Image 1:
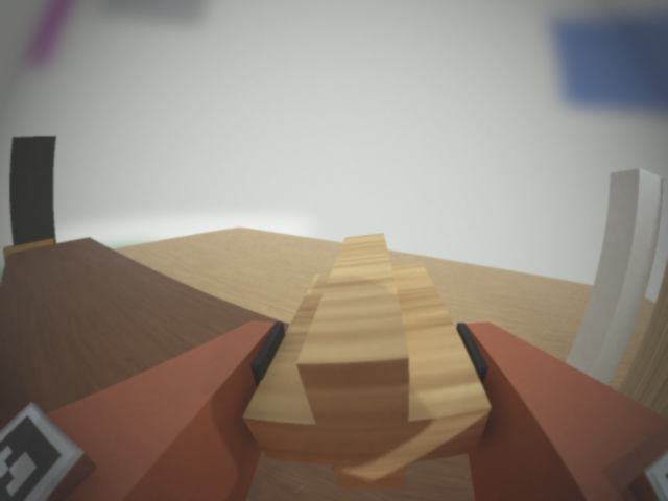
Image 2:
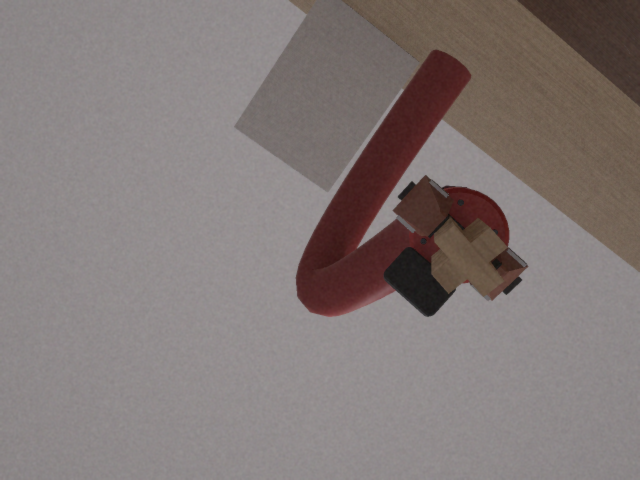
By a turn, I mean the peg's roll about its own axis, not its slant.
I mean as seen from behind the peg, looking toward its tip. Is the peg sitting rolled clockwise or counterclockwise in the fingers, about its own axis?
counterclockwise
